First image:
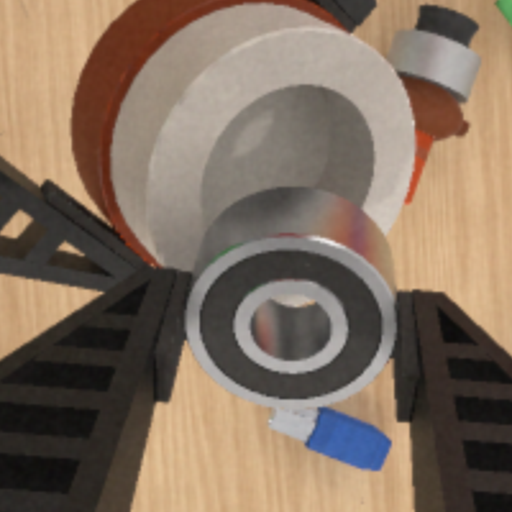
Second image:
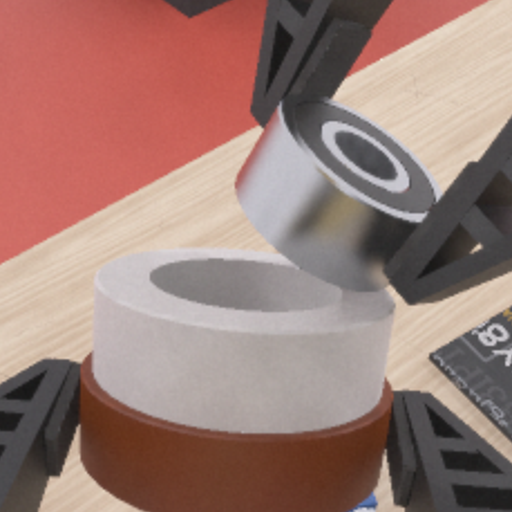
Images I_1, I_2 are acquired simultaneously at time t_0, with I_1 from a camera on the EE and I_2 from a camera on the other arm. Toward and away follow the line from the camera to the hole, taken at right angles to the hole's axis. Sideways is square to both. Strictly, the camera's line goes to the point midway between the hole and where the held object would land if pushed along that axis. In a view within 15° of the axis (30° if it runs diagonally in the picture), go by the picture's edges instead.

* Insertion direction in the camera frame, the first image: [-0.51, -0.45, 0.74]
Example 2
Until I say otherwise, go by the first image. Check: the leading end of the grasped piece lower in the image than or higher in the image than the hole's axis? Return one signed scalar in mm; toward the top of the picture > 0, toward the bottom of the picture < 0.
-8.6
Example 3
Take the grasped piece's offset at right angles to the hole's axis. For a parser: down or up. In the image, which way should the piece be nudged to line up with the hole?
up
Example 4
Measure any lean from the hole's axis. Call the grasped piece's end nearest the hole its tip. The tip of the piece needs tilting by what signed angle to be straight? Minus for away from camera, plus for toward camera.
+21°
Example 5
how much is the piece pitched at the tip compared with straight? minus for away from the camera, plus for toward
-21°
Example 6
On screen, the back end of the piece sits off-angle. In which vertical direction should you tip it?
Up
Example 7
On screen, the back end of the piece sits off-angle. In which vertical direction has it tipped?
Down
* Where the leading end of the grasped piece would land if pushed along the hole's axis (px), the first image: (267, 249)
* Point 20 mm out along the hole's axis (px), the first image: (378, 248)
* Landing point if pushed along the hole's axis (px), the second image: (311, 280)
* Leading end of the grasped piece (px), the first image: (295, 275)
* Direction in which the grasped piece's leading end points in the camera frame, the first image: [0.01, -0.54, 0.84]
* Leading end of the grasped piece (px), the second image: (317, 224)
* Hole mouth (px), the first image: (291, 180)
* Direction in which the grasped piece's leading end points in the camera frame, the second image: [-0.49, 0.64, 0.60]
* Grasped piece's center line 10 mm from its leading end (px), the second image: (360, 163)
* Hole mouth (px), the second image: (246, 282)
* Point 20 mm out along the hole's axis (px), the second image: (260, 119)
